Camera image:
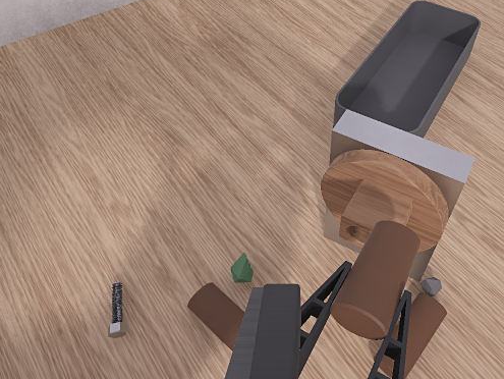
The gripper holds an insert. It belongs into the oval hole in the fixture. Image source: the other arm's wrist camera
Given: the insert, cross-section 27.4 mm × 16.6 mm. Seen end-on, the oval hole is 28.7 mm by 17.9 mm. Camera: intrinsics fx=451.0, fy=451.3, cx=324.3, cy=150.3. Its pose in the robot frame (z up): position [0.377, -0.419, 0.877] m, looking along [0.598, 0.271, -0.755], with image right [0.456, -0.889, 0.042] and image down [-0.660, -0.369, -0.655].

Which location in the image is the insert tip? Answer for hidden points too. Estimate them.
(397, 234)
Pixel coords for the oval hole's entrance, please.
(366, 238)
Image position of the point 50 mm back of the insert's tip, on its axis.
(370, 293)
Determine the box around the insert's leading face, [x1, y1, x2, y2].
[376, 220, 419, 247]
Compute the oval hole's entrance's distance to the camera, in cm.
30.3 cm
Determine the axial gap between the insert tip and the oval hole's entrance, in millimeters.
11.0 mm
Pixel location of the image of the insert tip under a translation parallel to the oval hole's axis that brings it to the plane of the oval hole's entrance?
(404, 219)
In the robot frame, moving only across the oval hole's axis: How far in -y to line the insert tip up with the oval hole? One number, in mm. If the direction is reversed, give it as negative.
-19.8
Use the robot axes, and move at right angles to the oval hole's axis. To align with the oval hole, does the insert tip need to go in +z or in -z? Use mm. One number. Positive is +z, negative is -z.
-38.0
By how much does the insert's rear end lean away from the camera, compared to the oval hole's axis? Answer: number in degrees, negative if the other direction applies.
-19.4
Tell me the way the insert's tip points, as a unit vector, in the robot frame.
[0.94, 0.03, -0.33]
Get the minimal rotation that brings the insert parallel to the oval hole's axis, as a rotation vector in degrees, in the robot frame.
[0, -19, -2]
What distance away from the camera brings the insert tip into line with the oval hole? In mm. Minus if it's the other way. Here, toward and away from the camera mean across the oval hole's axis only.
39.8
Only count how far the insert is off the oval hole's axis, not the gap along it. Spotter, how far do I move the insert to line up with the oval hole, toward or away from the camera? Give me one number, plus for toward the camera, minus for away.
-39.8 mm
